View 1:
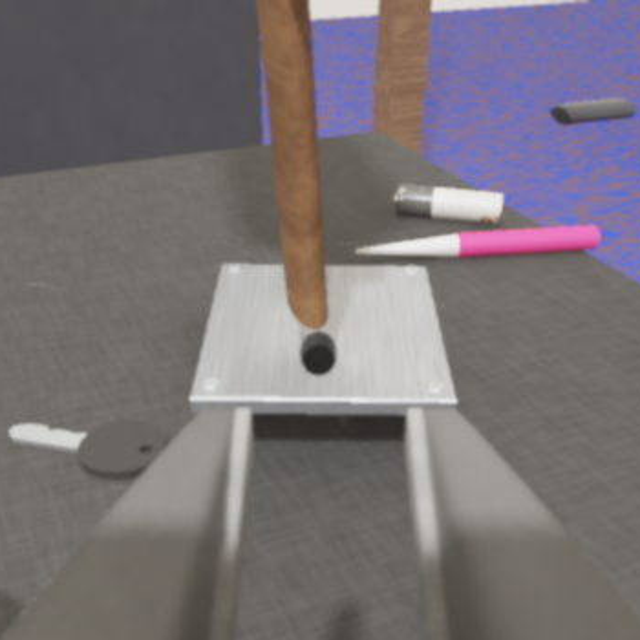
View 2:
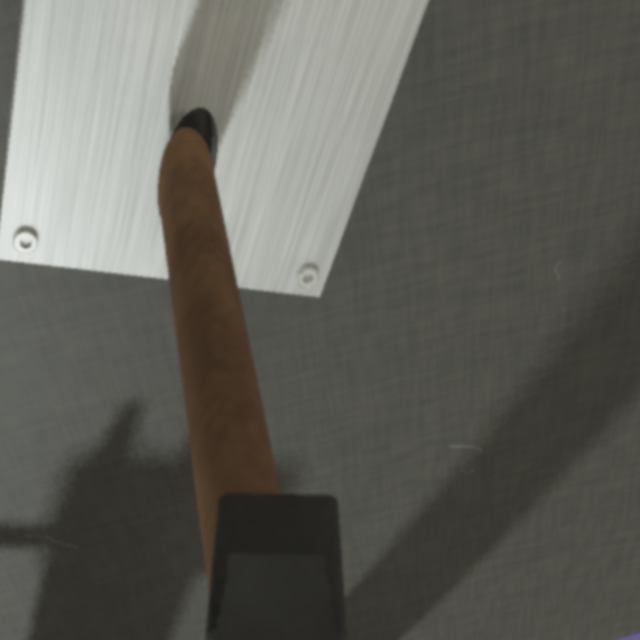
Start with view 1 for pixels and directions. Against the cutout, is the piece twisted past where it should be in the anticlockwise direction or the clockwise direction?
anticlockwise
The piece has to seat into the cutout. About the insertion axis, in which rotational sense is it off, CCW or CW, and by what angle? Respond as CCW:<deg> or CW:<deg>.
CCW:15
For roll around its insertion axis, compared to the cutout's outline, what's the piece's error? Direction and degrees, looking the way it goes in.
Counterclockwise 15°
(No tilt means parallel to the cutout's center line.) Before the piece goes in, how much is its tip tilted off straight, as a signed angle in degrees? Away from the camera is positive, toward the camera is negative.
+8°
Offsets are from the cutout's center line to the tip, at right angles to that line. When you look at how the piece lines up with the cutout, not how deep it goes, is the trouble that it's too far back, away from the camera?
Yes
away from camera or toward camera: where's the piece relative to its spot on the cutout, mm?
away from camera, 2.4 mm
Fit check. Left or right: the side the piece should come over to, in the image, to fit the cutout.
Right
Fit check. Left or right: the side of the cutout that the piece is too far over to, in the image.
Left
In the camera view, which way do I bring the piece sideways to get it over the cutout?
To the right
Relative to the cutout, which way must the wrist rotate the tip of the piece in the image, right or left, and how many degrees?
Left, 4 degrees
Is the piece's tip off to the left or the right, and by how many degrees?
The right, 4°
